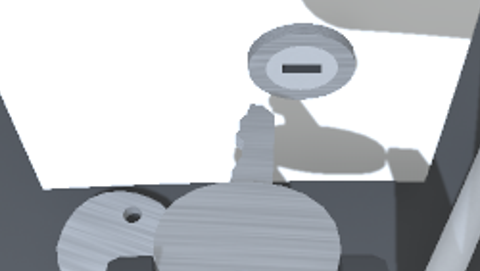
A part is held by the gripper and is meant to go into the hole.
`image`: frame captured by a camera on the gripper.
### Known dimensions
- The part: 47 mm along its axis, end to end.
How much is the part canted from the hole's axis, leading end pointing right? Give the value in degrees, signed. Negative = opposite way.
2
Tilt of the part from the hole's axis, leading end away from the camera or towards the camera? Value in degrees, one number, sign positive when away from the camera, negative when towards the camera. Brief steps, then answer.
If it were straight, the part would be seen about 54° from end-on
It's seen about 35° from end-on
Its rear end leans 54 - 35 = 19° towards the camera, so its leading end points away from the camera
Answer: 19
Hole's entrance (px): [301, 68]
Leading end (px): [255, 109]
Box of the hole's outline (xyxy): [282, 63, 321, 73]
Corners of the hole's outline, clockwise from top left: [282, 64], [321, 63], [321, 73], [282, 73]
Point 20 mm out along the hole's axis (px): [308, 166]
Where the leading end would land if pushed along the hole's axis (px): [254, 67]
